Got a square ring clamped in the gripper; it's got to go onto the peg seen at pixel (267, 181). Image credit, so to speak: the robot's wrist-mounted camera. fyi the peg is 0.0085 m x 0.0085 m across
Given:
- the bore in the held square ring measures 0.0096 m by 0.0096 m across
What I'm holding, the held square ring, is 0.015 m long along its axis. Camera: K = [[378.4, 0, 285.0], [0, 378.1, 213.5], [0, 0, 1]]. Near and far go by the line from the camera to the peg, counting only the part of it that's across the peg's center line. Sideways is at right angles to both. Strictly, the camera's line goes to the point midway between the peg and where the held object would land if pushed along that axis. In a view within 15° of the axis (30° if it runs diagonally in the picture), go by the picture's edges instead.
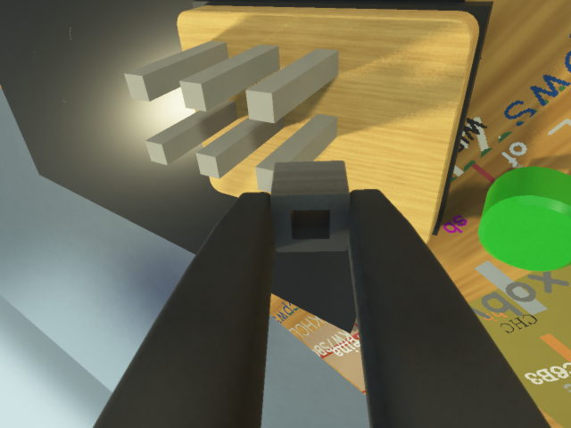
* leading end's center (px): (309, 189)
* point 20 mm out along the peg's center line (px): (231, 215)
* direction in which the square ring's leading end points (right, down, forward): [0.04, -0.64, 0.77]
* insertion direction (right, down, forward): [0.49, -0.55, 0.68]
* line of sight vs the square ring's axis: 36 degrees
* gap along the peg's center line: 6.1 mm
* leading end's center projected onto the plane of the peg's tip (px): (319, 179)
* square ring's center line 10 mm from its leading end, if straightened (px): (292, 208)
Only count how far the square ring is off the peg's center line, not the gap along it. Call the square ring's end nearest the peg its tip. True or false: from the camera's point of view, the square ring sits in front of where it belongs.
True
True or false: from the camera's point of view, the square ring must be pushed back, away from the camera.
True
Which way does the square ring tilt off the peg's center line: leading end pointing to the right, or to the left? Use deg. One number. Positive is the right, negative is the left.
-22
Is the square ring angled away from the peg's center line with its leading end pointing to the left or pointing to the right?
left
